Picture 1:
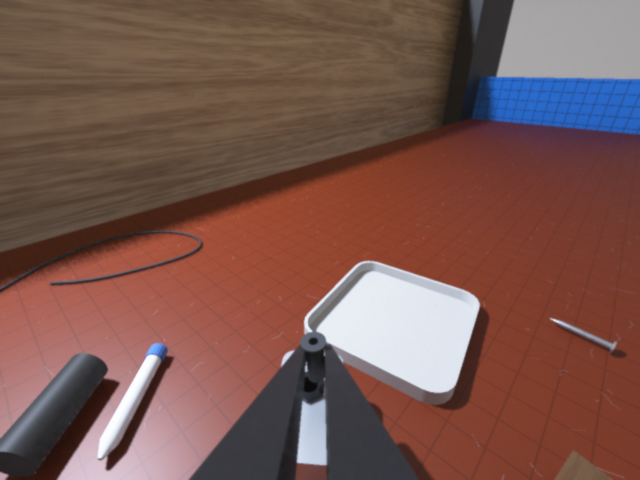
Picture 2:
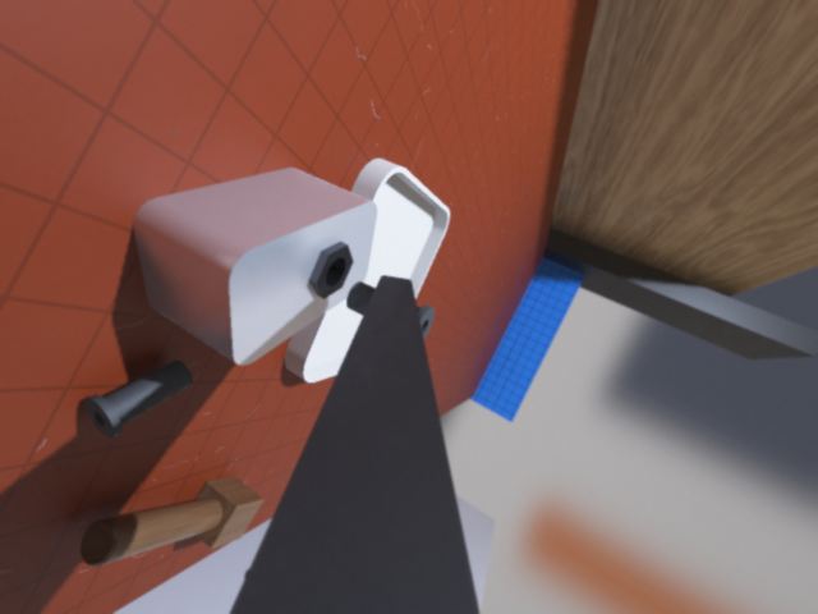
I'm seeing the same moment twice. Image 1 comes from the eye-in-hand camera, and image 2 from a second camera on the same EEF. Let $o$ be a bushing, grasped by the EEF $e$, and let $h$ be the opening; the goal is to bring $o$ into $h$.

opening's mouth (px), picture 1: (309, 384)
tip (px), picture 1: (316, 374)
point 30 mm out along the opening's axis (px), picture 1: (308, 345)
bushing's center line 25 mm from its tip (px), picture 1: (313, 341)
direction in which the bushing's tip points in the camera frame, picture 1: [0.06, 0.88, 0.47]
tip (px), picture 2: (355, 295)
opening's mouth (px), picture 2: (336, 272)
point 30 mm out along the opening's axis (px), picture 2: (415, 312)
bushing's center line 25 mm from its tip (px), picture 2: (423, 326)
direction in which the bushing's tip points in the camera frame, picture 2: [-0.86, -0.38, 0.34]
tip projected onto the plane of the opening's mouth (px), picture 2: (333, 284)
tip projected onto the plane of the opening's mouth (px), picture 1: (316, 385)

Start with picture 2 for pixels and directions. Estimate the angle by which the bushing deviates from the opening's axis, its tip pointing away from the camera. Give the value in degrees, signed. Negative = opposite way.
+3

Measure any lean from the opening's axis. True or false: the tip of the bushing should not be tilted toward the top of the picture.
False

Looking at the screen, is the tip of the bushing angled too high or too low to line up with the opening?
Too low

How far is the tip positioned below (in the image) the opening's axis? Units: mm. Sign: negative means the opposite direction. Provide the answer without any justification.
+3.7

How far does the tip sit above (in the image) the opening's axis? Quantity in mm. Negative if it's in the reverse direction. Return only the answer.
-3.7

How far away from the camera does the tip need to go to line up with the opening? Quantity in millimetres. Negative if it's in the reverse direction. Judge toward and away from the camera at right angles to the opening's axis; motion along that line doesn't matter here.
-2.4

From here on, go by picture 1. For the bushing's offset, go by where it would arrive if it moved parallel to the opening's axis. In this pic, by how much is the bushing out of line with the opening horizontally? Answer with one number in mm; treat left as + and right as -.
-4.3 mm

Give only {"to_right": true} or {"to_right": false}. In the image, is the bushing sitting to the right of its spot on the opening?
{"to_right": true}

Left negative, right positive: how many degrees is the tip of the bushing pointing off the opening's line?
4°
